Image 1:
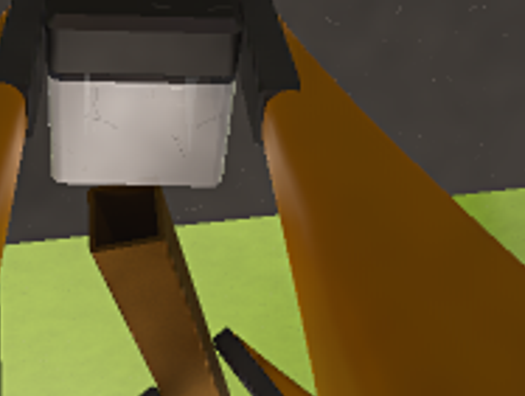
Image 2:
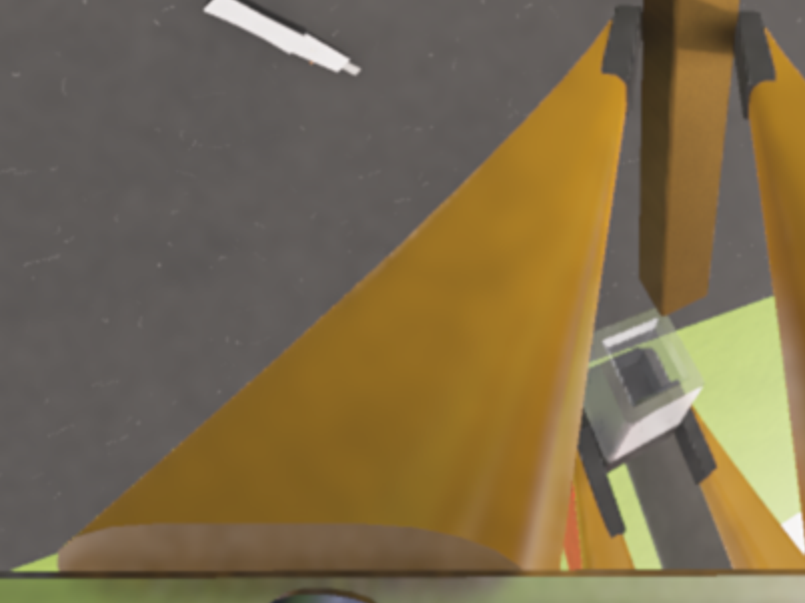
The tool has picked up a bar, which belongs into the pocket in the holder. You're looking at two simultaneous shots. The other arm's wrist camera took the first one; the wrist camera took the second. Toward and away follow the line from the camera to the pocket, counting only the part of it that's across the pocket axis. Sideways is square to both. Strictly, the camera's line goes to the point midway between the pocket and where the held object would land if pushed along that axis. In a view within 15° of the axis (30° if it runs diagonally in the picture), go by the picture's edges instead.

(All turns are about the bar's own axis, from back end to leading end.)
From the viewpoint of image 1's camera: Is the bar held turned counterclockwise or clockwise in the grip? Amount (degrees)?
clockwise, 30°

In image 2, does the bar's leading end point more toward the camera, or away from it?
away
